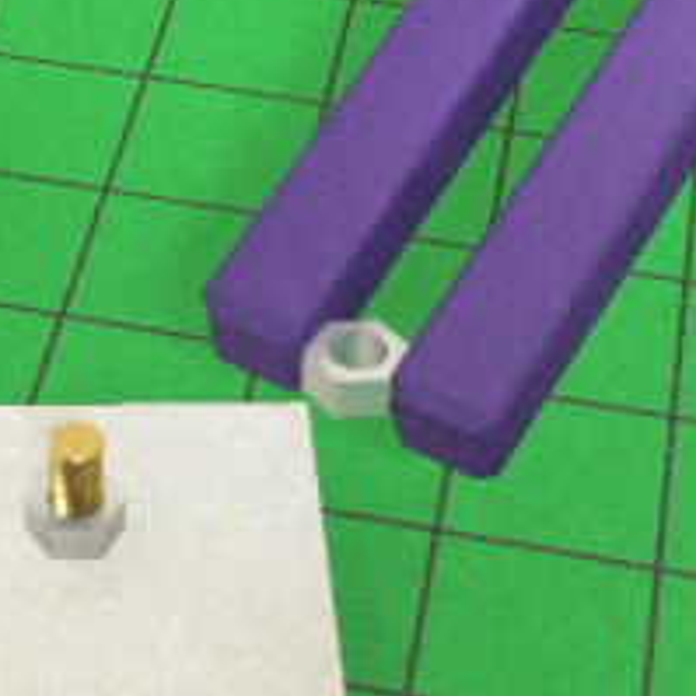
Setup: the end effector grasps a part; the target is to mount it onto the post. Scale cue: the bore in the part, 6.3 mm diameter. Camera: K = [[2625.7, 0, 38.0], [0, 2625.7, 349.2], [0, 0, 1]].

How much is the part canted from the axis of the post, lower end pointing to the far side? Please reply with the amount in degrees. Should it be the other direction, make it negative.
-4.2

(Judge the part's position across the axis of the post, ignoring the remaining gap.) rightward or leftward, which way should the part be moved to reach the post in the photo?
leftward

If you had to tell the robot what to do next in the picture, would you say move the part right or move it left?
I'd say move it left.

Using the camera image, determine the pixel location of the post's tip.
(76, 439)

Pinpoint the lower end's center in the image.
(355, 388)

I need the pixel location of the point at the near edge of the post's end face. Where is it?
(74, 458)

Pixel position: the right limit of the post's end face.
(103, 441)

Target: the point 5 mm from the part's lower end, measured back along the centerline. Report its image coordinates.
(357, 351)

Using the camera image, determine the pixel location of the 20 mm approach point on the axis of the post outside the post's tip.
(79, 300)

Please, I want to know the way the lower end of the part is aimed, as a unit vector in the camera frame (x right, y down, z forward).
[0.03, 0.78, 0.63]

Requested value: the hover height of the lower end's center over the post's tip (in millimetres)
9.2 mm

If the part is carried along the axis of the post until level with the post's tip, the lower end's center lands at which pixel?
(348, 450)

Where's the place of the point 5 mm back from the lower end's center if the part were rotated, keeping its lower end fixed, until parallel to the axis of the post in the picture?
(359, 353)
